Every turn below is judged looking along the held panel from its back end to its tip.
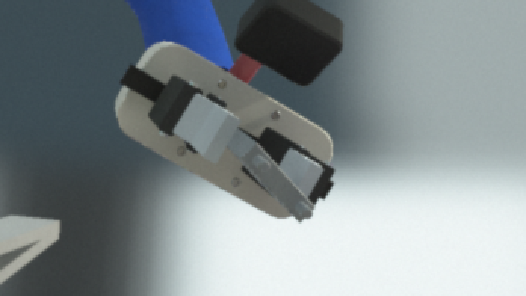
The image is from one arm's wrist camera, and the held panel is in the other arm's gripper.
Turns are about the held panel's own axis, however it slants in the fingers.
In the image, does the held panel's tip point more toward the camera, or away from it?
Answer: Toward

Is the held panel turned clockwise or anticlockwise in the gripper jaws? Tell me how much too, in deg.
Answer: 17.0° anticlockwise
